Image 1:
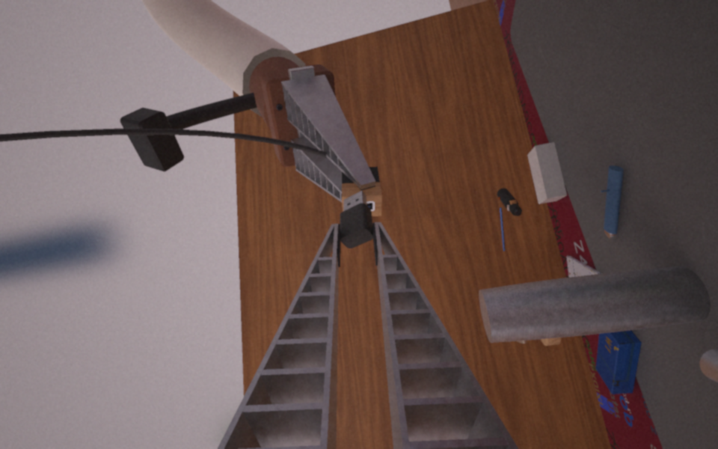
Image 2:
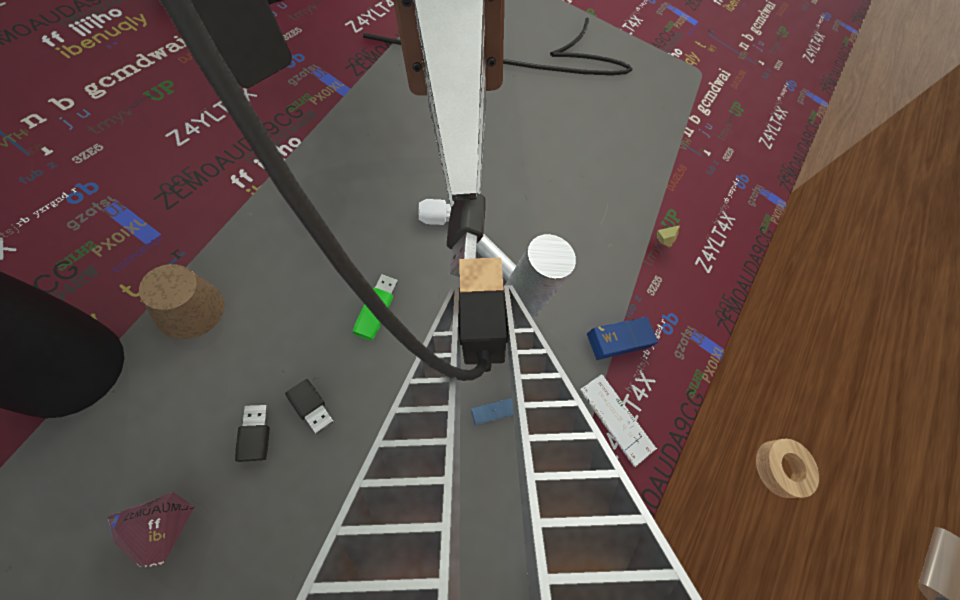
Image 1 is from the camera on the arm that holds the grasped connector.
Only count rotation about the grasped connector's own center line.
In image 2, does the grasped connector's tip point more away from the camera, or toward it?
toward
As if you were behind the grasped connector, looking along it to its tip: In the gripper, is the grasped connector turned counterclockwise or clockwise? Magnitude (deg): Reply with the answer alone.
counterclockwise, 30.5 degrees
